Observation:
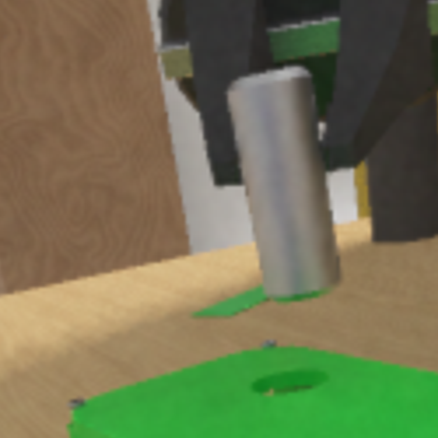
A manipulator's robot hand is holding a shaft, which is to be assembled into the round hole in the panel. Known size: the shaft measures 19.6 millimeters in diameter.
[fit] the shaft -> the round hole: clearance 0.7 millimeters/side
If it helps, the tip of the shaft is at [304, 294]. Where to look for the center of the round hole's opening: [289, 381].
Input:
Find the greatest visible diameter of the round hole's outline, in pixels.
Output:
81 px

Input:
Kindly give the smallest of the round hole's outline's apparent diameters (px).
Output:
22 px

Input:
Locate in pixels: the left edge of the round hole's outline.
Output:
[249, 387]

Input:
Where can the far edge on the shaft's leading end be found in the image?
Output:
[303, 289]

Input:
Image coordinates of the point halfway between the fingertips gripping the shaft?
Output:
[281, 166]

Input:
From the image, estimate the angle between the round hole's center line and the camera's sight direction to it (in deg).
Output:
75 degrees

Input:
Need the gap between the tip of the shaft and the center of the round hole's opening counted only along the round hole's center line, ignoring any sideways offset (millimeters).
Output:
21.1 mm

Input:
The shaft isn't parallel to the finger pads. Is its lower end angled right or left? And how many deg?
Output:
right, 3 degrees

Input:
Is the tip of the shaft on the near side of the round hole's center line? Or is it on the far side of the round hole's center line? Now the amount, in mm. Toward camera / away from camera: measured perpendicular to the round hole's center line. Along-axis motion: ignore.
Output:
Unclear from this view: probably between 6.0 mm to the near side and 8.0 mm to the far side. A closer look or another angle would help.

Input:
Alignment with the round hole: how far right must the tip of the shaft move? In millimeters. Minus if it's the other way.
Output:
-6.7

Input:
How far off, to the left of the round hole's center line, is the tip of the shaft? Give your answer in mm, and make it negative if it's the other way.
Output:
-6.7

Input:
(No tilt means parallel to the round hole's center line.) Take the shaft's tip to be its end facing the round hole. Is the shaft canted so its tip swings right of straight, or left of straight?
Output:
Right

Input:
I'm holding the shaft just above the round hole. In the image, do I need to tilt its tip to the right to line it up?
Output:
No

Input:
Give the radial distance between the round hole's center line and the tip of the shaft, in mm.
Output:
6.8 mm

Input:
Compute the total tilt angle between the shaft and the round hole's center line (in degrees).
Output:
3 degrees
